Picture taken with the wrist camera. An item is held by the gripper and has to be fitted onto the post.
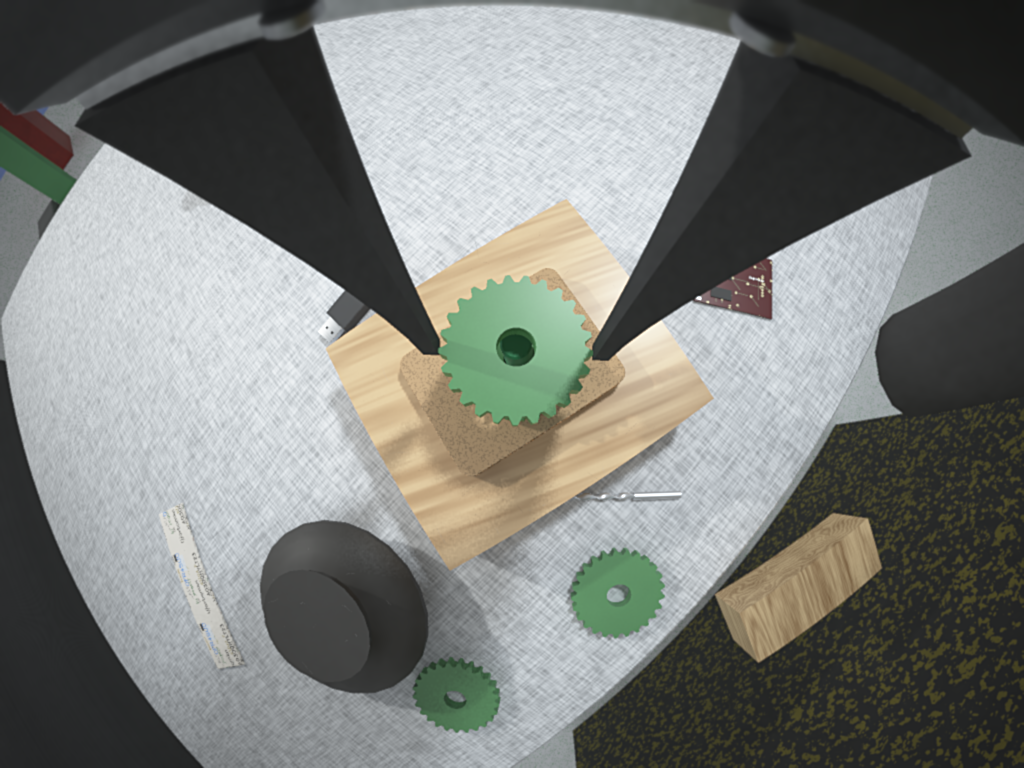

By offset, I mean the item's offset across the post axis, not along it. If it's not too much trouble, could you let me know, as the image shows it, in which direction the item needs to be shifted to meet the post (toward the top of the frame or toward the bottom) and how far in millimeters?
Toward the top of the frame, 4 mm
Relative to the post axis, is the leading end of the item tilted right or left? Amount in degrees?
left, 5°
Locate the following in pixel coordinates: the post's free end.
(515, 343)
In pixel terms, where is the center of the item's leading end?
(515, 352)
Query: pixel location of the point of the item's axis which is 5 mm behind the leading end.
(515, 349)
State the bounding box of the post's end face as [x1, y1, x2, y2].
[501, 329, 529, 356]
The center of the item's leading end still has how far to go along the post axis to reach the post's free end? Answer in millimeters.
4 mm
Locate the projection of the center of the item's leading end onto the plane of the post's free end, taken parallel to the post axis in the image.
(516, 355)
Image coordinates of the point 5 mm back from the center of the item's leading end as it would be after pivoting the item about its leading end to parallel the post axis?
(514, 349)
